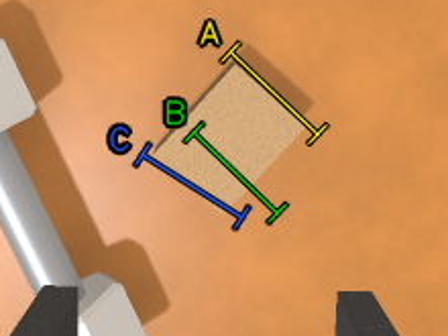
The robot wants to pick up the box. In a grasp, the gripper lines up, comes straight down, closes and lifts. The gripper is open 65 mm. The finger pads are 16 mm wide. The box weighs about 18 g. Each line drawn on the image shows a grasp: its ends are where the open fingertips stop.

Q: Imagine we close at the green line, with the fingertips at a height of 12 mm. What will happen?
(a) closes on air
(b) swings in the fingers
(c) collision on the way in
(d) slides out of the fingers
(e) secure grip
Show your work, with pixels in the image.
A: Open fingertips: [193, 132] and [277, 213]
Way in: a finger hits the box at [182, 146].
Answer: c
